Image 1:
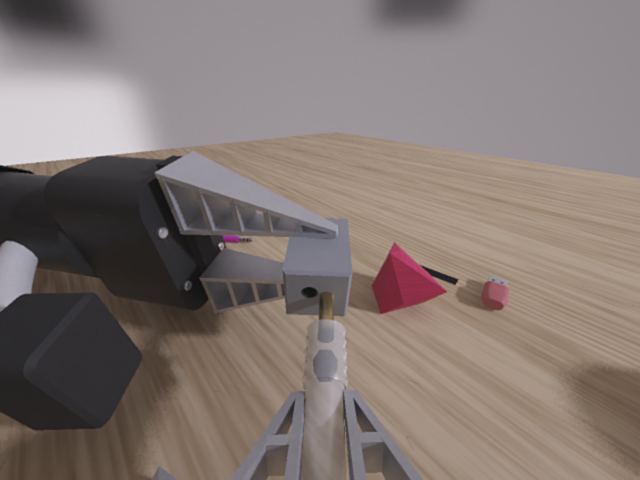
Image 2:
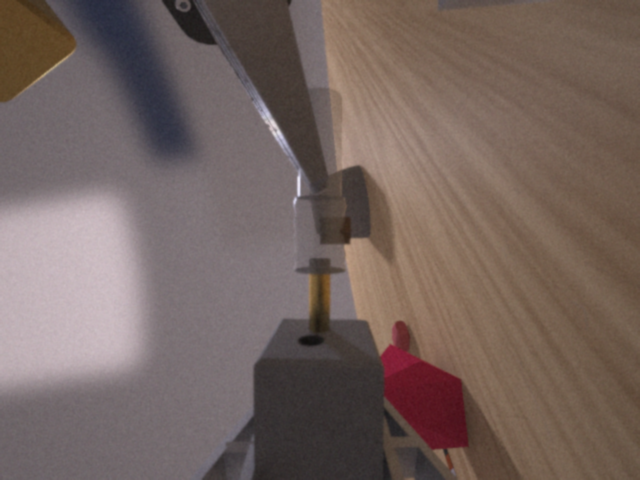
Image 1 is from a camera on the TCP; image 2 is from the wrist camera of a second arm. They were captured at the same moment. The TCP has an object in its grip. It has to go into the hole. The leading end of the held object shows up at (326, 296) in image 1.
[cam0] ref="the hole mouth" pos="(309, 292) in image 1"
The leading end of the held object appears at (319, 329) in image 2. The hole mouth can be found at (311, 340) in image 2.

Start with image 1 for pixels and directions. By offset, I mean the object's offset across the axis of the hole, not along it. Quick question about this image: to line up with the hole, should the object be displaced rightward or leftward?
It should be displaced leftward.
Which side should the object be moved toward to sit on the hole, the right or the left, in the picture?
left
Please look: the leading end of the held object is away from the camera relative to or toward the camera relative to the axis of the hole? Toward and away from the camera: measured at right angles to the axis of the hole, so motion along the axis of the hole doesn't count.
away
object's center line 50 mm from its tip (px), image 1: (323, 443)
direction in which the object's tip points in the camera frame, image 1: [0.01, -0.61, 0.79]
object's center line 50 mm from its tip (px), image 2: (320, 144)
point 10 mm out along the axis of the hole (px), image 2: (311, 300)
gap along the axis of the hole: 0 mm
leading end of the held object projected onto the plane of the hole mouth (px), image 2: (319, 329)
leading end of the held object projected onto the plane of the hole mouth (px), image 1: (326, 295)
